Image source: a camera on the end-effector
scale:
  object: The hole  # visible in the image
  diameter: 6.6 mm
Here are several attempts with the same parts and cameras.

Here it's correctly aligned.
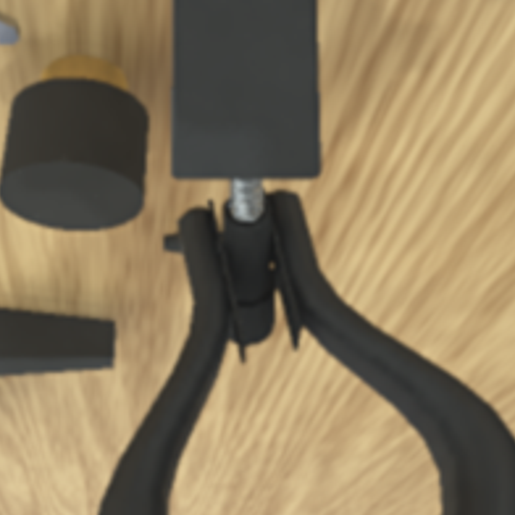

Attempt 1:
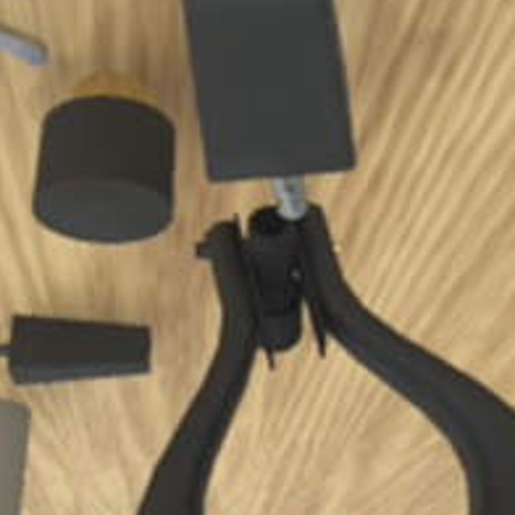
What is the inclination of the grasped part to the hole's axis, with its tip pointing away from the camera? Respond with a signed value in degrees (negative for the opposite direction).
0

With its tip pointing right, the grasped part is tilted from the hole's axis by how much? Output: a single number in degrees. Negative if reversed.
5

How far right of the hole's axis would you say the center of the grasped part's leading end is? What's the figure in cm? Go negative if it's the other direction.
0.4
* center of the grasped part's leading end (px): [292, 205]
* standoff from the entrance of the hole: 0.7 cm

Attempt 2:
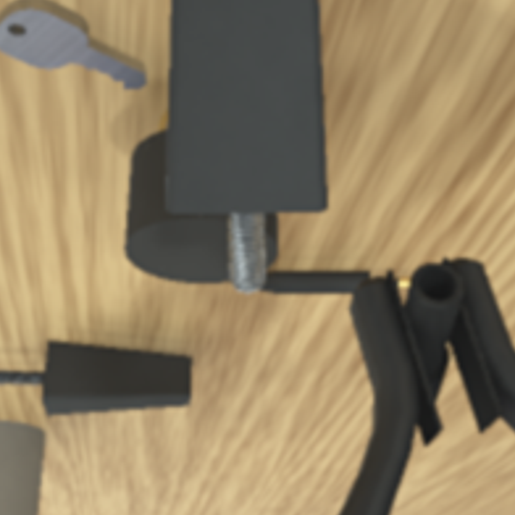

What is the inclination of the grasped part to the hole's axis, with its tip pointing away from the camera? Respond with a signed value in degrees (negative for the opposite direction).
-16

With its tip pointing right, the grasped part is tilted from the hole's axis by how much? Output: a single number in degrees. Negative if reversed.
3

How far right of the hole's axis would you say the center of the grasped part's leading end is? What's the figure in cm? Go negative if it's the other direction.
-3.2
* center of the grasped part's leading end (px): [247, 281]
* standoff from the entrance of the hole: 0.1 cm

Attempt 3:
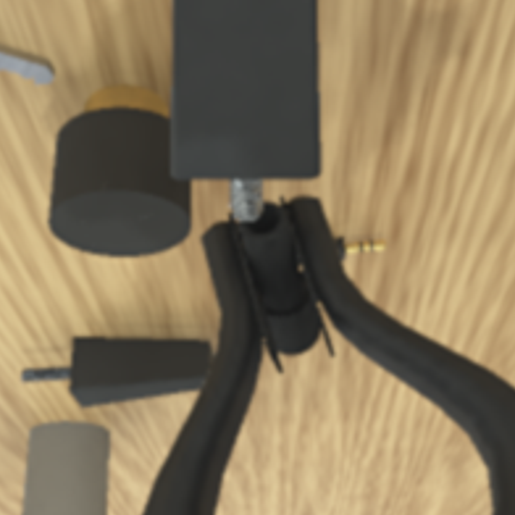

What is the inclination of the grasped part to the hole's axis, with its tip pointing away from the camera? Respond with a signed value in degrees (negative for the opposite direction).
3

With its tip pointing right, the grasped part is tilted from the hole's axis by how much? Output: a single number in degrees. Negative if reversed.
-10

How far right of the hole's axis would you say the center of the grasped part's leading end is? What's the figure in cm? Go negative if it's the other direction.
-0.2
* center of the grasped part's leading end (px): [246, 208]
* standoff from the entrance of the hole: 0.2 cm

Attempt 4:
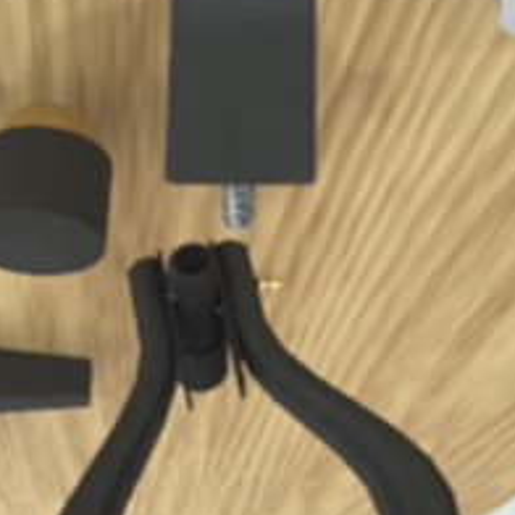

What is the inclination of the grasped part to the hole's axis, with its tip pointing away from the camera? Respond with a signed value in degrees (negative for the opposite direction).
0

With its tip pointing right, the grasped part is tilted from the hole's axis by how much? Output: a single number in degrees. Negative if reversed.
-1

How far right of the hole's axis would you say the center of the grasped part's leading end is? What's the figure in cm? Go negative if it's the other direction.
0.9
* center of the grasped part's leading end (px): [238, 218]
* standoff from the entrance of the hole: 1.0 cm

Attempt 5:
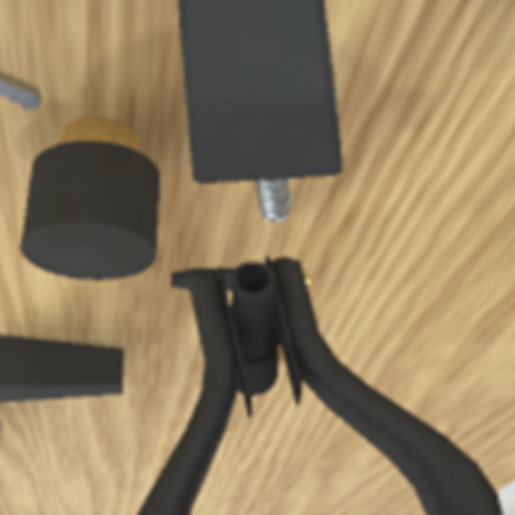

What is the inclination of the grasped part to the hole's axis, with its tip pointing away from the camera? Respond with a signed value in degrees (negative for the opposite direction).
0

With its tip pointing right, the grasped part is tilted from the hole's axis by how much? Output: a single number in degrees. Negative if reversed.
5

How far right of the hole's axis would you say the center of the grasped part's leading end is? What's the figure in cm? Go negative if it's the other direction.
0.4
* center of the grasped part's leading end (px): [275, 209]
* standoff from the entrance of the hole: 2.4 cm

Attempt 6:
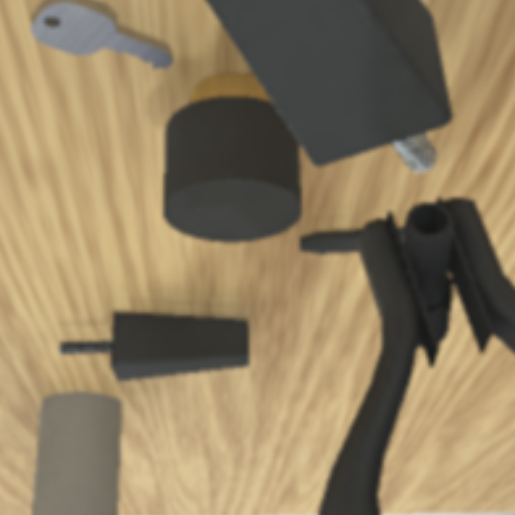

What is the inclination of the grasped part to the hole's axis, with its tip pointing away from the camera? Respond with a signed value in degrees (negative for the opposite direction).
8

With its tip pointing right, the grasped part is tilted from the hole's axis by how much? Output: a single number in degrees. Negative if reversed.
22

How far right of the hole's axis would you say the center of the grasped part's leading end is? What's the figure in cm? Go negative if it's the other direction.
-0.2
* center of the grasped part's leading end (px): [422, 159]
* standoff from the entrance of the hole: 1.4 cm

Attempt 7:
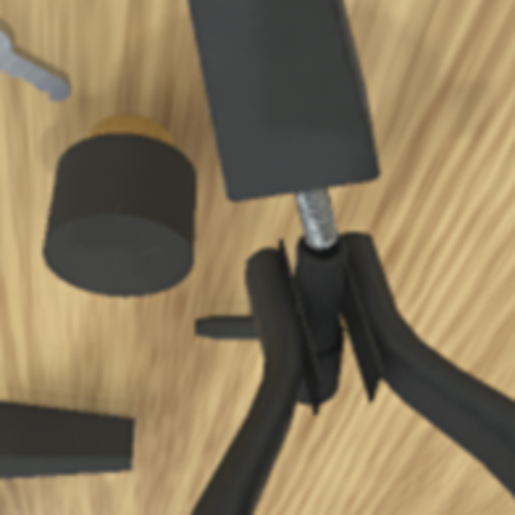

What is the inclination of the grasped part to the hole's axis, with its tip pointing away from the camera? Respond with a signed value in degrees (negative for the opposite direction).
3

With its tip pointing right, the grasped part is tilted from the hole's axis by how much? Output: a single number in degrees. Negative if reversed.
12

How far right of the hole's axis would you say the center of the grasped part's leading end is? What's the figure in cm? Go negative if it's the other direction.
0.0
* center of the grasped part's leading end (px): [321, 236]
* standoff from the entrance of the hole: 0.1 cm
